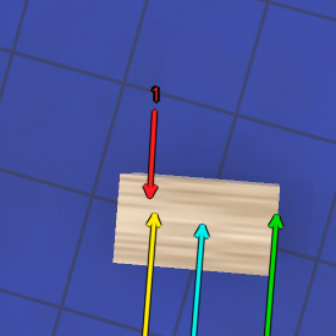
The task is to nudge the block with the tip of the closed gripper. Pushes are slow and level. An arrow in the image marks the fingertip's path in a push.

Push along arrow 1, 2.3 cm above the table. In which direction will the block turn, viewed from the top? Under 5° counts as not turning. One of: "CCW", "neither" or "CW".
CCW

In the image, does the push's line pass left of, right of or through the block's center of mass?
Left of it

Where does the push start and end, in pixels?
From (154, 111) to (149, 196)
